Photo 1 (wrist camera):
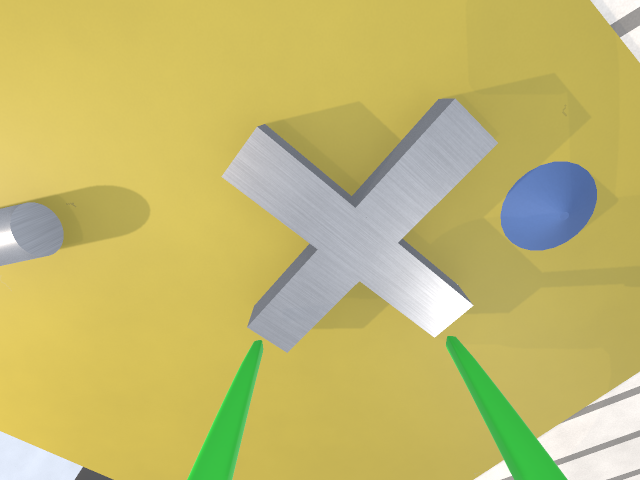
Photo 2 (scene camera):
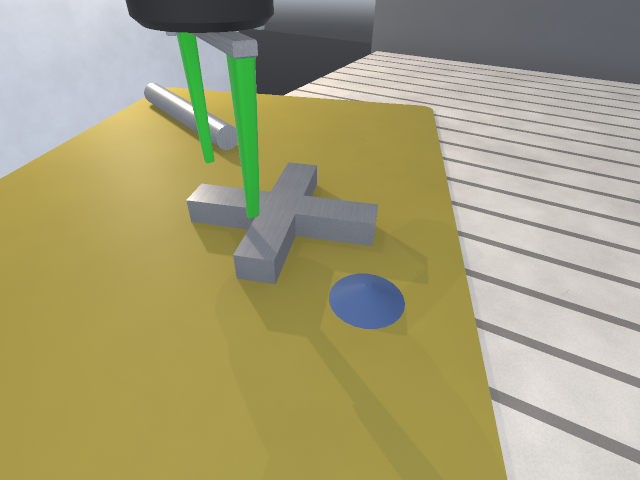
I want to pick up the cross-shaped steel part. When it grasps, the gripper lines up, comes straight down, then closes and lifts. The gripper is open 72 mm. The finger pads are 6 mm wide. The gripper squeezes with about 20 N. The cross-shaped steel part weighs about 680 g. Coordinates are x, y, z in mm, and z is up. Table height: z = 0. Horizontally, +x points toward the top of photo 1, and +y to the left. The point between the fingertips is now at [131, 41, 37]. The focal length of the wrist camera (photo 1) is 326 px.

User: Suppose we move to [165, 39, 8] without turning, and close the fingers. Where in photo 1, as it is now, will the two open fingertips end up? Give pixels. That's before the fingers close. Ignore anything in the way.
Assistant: [274, 237] and [440, 233]

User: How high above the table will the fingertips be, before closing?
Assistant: 8 mm

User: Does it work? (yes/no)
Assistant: yes

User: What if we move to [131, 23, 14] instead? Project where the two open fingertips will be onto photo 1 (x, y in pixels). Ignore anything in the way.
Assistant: [311, 311] and [469, 307]

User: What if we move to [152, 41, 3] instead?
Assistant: [271, 259] and [427, 255]

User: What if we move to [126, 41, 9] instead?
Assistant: [273, 313] and [424, 309]
